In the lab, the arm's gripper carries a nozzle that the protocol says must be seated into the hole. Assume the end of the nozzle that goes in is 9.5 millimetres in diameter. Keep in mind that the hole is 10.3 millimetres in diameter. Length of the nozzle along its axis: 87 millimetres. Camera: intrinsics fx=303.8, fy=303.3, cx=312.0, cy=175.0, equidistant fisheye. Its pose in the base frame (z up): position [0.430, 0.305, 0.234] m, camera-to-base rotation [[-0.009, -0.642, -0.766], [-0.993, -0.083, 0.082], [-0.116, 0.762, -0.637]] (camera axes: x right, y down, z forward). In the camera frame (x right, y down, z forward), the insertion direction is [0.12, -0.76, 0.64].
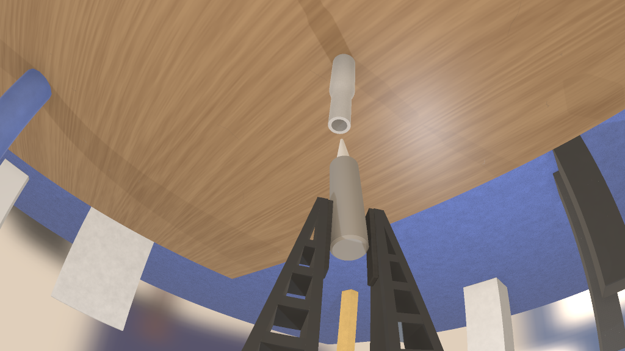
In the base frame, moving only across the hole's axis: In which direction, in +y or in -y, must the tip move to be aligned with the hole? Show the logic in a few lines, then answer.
Move right ≈ -2.3 mm, along [0.00, -1.00, 0.00]
Move away from the camera ≈ 0.4 mm, along [-1.00, 0.00, 0.00]
y: -2.3 × -1.0 + 0.4 × 0.0 = 2.3 mm
=> +y

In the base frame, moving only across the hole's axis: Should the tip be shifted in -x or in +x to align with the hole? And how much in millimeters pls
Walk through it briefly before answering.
Move right ≈ -2.3 mm, along [0.00, -1.00, 0.00]
Move away from the camera ≈ 0.4 mm, along [-1.00, 0.00, 0.00]
x: -2.3 × 0.0 + 0.4 × -1.0 = -0.4 mm
=> -x, 0.4 mm

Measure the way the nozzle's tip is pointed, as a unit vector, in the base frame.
[-0.25, 0.07, -0.97]

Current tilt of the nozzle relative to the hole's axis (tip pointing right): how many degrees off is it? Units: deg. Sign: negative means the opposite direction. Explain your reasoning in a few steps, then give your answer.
Tip at (341, 140)
50 mm back along its center line: (345, 191)
If it were straight, that would be at (336, 207)
The difference has a component of 7.3 px right
At about 2.03 px/mm, that's 7.3 / 2.03 = 3.6 mm
Its back end leans asin(3.6 / 50) = 4° that way, so its tip points left
=> -4

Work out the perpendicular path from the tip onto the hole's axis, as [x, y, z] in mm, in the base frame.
[-0.3, 2.3, 0.0]

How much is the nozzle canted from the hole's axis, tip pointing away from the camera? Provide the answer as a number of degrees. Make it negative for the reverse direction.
14

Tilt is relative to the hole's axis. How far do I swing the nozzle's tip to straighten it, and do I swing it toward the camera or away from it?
14°, toward the camera
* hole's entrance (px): (339, 125)
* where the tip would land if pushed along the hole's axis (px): (342, 125)
